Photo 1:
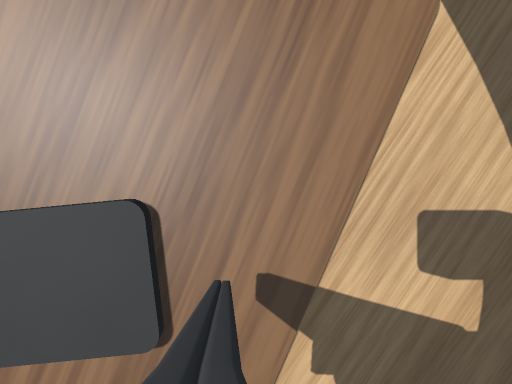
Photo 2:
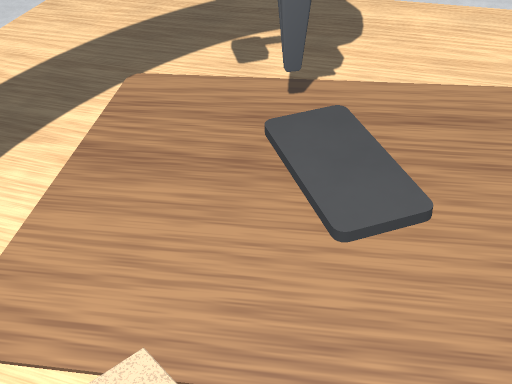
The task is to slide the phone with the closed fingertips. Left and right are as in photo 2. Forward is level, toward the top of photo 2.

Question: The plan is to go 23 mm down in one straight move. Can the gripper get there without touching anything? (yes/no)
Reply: yes
